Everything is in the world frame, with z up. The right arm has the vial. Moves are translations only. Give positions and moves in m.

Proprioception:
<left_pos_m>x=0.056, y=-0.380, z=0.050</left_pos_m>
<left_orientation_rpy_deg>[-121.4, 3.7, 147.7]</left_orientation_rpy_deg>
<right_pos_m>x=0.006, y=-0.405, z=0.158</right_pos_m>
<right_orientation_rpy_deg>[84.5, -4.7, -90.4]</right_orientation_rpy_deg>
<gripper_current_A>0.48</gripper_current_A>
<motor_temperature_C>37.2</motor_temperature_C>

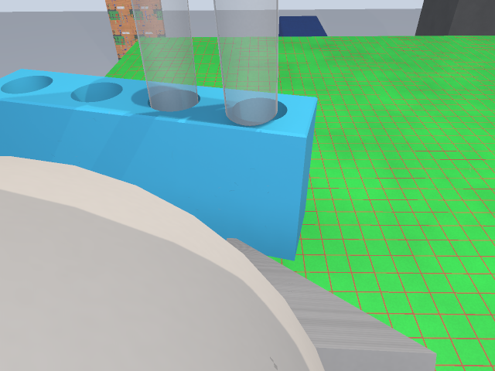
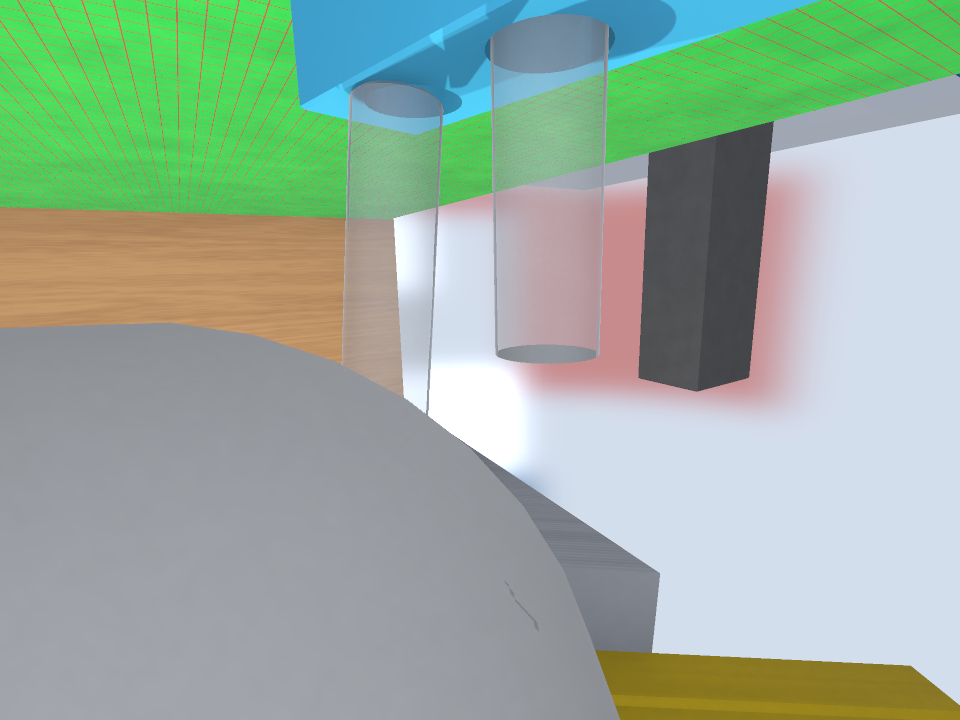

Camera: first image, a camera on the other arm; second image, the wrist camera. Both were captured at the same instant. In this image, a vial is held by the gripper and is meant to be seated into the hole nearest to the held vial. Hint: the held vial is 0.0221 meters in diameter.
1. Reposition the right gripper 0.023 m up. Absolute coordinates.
x=0.006, y=-0.405, z=0.181
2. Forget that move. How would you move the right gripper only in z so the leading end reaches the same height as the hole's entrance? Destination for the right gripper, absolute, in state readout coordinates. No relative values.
x=0.006, y=-0.405, z=0.157
